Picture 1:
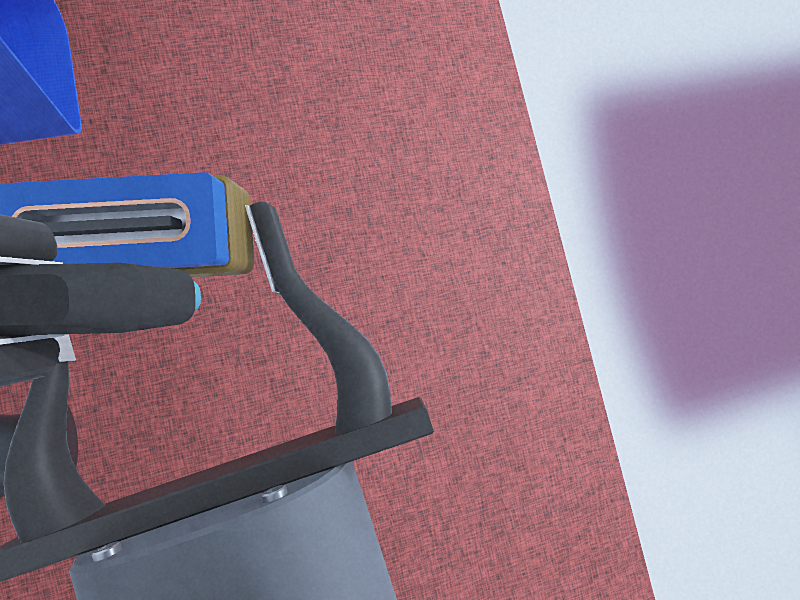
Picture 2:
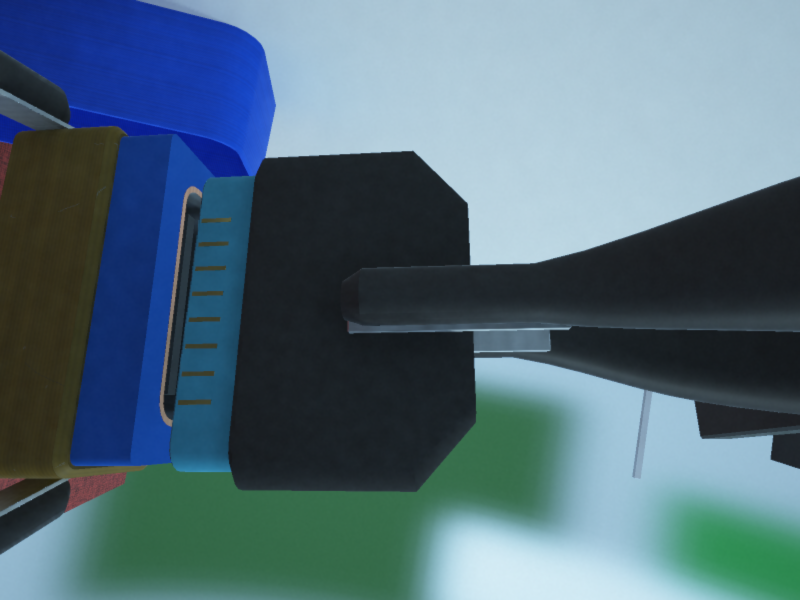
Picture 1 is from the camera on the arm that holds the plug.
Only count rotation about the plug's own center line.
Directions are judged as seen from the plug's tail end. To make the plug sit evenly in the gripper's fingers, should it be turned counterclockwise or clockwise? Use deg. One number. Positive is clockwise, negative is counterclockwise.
1
